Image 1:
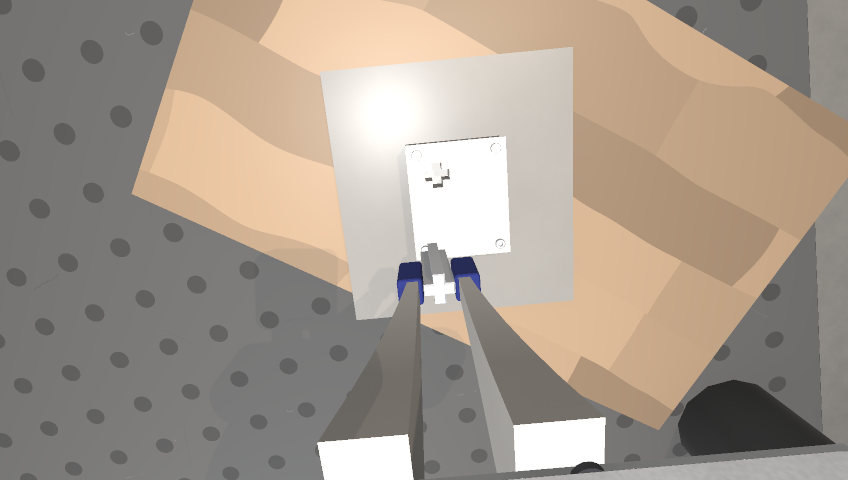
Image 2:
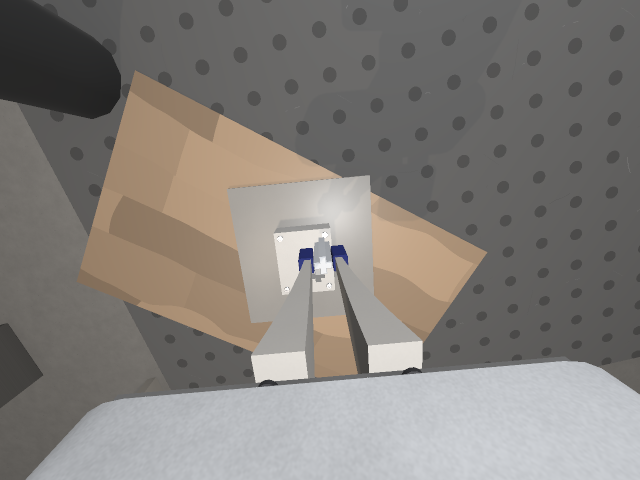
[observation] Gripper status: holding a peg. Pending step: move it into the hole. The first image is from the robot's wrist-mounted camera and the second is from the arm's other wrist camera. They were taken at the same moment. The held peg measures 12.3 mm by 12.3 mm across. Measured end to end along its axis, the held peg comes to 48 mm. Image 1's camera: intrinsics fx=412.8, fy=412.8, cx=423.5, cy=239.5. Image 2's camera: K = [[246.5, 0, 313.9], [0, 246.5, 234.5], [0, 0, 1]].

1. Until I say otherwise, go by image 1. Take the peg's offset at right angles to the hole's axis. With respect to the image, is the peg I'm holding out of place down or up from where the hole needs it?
down
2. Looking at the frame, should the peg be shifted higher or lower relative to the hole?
Higher
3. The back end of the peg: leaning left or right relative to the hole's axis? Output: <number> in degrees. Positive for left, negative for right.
-1
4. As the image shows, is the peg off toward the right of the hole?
No
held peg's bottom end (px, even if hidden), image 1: [432, 254]
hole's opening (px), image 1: [437, 175]
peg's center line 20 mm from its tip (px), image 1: [435, 267]
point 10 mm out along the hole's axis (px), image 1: [438, 177]
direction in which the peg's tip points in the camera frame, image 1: [-0.04, -0.25, 0.97]
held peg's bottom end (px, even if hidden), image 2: [321, 244]
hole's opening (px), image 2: [318, 275]
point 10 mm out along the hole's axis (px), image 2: [318, 280]
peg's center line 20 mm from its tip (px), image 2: [322, 252]
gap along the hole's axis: 19.3 mm
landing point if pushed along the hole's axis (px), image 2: [321, 238]
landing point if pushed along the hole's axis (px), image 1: [431, 244]
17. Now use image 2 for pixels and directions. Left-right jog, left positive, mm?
6.1 mm
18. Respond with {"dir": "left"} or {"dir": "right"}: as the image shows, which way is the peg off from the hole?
{"dir": "right"}
